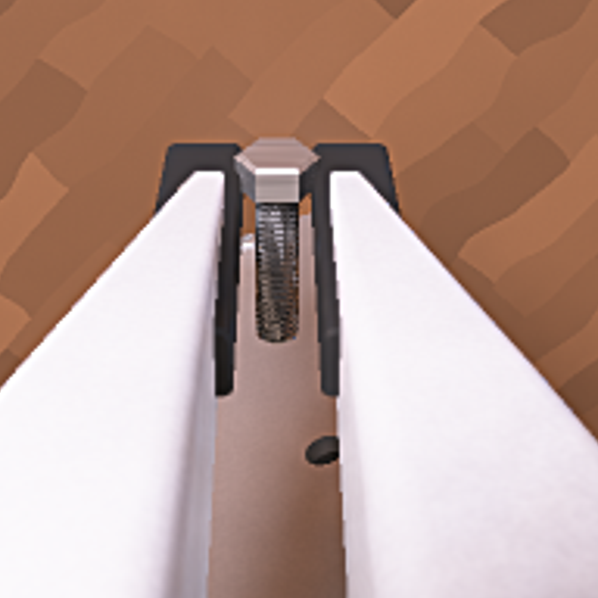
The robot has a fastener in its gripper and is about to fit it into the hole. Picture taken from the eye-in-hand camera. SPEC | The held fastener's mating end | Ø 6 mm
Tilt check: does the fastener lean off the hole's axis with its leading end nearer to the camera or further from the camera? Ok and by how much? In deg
Further, 4°
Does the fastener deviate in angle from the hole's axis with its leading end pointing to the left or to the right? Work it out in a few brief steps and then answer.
Leading end at (277, 332)
20 mm back along its center line: (277, 209)
If it were straight, that would be at (229, 215)
The difference has a component of 45.9 px to the right
At about 7.67 px/mm, that's 45.9 / 7.67 = 6.0 mm
Its back end leans asin(6.0 / 20) = 17° that way, so its leading end points to the left
=> Left
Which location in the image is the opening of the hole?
(324, 450)
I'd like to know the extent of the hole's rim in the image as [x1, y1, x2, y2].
[305, 435, 344, 465]
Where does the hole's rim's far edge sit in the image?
(319, 437)
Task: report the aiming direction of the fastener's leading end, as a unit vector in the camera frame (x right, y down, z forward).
[0.00, 0.93, 0.38]
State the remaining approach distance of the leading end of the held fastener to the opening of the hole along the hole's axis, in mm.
23.8 mm
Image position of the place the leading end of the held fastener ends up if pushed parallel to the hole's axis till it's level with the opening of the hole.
(325, 449)
